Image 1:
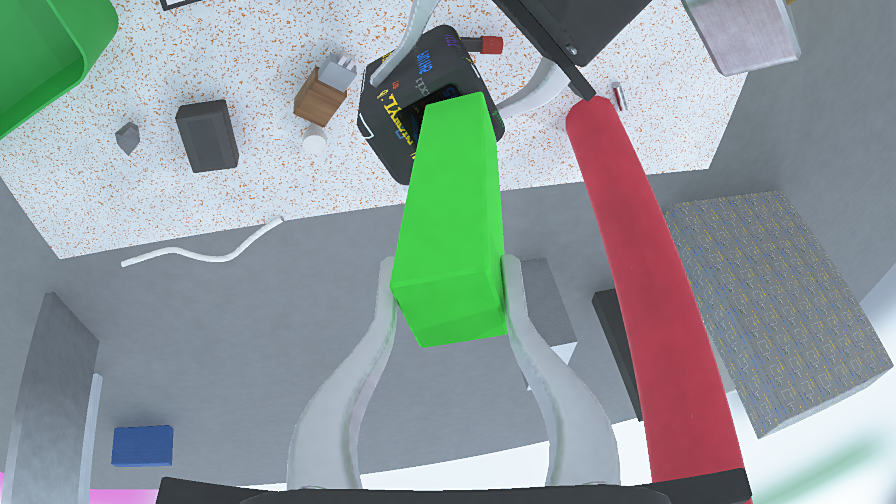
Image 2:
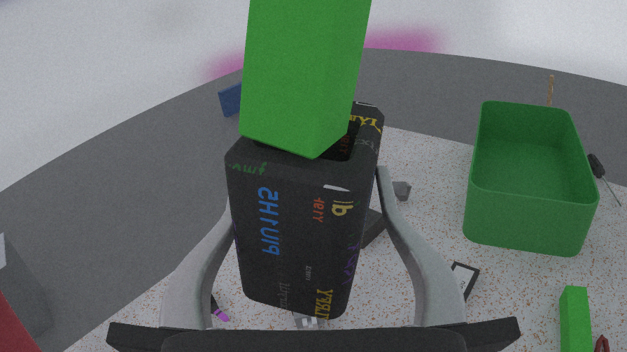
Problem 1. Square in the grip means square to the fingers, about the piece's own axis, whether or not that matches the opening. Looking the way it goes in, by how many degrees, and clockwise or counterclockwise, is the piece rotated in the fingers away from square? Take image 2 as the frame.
It's rotated 15.7° counterclockwise away from square.
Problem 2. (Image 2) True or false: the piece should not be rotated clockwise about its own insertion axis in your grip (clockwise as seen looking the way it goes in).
False
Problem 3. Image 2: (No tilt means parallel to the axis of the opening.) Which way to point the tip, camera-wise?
Away from the camera.
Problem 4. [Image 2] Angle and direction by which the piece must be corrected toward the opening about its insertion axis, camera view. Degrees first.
11.1° counterclockwise
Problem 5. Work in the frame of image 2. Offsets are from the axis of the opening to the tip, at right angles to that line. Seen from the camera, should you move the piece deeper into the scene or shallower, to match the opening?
Deeper
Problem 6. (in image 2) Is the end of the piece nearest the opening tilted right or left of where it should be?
left
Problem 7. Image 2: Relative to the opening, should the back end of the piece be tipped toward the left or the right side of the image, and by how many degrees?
Toward the left side, 5.7 degrees
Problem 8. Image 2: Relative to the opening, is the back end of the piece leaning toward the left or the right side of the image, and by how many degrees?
Toward the right side, 5.7 degrees
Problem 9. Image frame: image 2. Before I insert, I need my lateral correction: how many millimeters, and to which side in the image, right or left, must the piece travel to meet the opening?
4 mm, right
